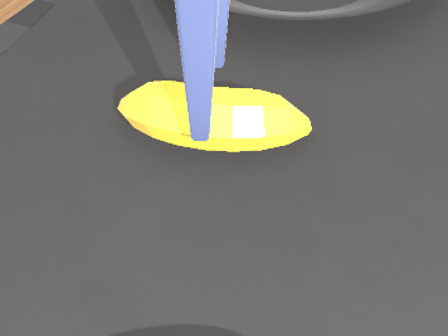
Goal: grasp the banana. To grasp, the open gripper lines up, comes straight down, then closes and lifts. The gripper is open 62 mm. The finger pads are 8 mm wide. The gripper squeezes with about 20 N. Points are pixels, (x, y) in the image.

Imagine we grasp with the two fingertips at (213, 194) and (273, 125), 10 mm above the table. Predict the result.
A finger hits the banana on the way in.
